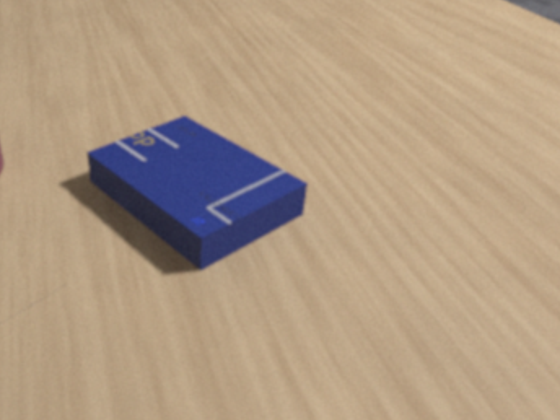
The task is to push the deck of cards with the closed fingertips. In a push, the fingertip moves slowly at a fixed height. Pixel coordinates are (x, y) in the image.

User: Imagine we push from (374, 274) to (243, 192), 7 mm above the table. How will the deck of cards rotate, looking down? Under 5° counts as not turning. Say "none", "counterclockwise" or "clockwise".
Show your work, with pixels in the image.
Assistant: In the image, it goes mostly left.
The center of mass is at (191, 182).
The push's line passes above the center of mass.
Pushing left, above the center of mass, turns it counterclockwise.
Answer: counterclockwise
